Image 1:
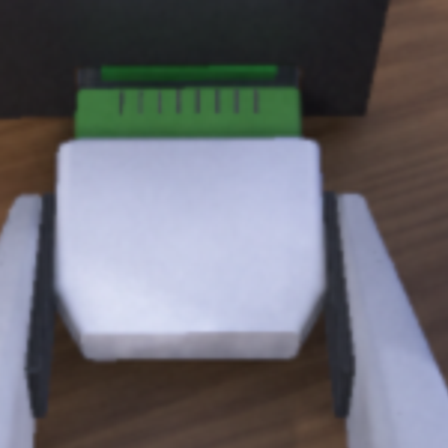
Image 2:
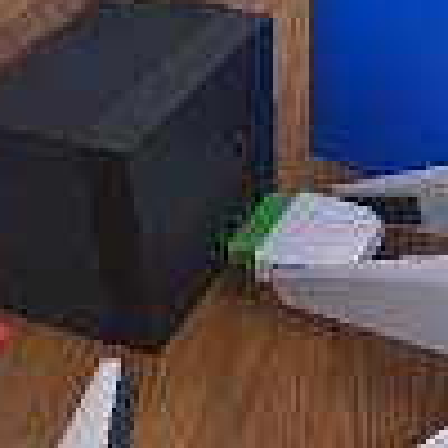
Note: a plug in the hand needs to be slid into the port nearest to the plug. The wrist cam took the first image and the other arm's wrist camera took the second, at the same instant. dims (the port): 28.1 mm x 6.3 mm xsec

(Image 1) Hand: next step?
It's lined up and straight, so guide it straight in.
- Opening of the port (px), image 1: (188, 81)
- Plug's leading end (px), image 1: (188, 100)
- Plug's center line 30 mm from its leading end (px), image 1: (189, 315)
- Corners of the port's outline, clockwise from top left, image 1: (76, 66), (300, 65), (297, 94), (80, 96)
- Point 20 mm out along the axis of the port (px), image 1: (189, 217)
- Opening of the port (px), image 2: (239, 222)
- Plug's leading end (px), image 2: (249, 225)
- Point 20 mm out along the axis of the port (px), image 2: (307, 240)
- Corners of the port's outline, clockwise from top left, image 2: (261, 185), (262, 203), (217, 262), (215, 243)
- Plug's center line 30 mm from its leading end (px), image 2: (352, 253)
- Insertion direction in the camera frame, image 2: [-0.92, -0.30, 0.26]
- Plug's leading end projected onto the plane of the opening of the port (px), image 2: (239, 223)
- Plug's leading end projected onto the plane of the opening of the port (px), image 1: (188, 81)
